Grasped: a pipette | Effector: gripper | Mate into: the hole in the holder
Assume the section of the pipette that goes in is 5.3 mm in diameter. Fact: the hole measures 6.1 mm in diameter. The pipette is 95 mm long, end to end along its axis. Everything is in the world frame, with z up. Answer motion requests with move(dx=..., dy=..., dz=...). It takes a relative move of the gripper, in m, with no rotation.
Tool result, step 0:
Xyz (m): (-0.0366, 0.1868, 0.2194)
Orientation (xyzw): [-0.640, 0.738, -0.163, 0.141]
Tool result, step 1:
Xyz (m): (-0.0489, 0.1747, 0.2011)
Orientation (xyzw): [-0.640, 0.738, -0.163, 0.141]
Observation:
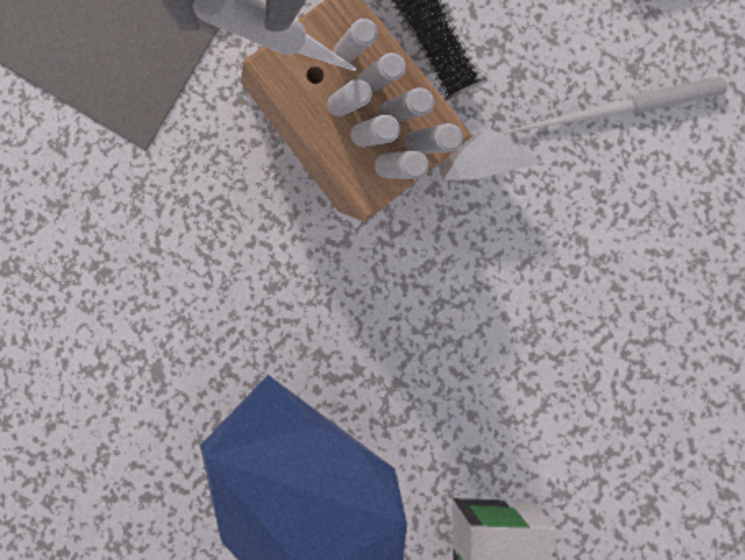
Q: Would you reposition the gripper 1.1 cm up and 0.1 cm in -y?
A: move(dx=0.0000, dy=-0.0010, dz=0.0110)
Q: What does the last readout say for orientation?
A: [-0.640, 0.738, -0.163, 0.141]
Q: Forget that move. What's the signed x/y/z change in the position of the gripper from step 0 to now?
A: (-0.0123, -0.0121, -0.0183)
